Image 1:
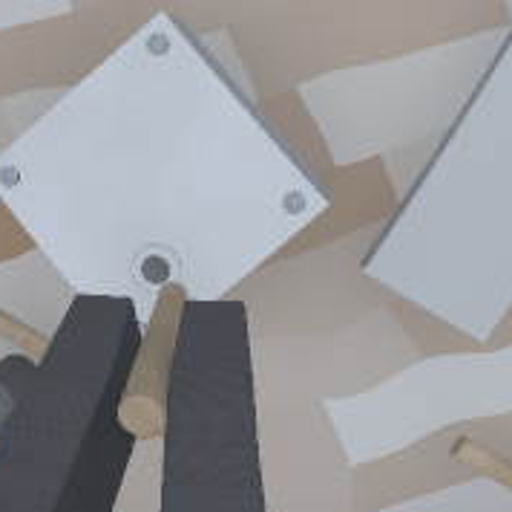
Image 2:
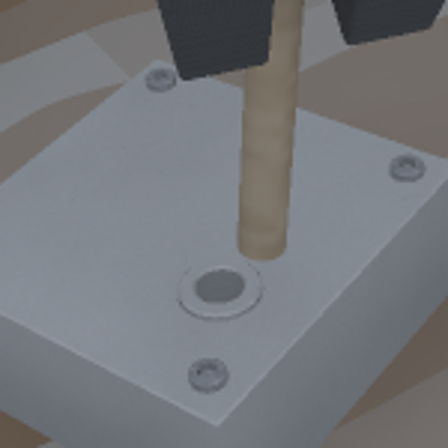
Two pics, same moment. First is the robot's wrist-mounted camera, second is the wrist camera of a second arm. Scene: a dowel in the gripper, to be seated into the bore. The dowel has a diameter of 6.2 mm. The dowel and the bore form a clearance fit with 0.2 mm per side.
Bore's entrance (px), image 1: (155, 270)
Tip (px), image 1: (173, 295)
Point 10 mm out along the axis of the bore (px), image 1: (145, 280)
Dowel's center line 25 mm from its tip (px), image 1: (163, 330)
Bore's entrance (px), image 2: (219, 284)
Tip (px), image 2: (261, 245)
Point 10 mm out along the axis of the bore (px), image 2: (211, 228)
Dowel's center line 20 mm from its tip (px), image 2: (269, 114)
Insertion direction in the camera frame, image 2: [0.12, 0.72, 0.69]
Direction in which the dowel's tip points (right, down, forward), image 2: [0.00, 0.73, 0.68]
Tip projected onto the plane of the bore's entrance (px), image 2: (266, 292)
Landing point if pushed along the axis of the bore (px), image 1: (180, 286)

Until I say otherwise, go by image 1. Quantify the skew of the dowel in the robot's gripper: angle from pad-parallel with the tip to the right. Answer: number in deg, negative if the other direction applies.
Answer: -7

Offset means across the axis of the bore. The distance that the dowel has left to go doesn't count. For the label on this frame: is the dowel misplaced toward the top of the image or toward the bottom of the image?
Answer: Bottom

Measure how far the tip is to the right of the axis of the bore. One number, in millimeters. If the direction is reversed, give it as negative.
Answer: 5.6

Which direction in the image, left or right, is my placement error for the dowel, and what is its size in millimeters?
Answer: Right, 5.6 mm

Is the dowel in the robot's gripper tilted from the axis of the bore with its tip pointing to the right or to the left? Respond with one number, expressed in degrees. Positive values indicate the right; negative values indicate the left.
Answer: -7

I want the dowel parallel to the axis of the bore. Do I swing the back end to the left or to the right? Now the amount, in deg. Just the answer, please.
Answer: 7° left
